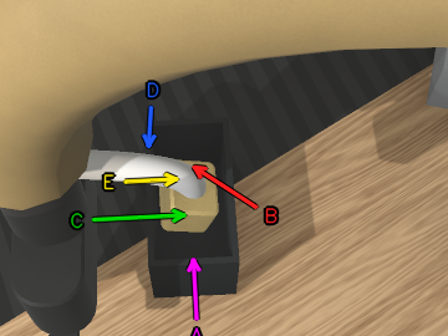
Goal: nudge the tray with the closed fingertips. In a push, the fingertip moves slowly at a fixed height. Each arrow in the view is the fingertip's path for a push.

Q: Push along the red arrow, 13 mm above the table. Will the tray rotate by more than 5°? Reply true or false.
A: true
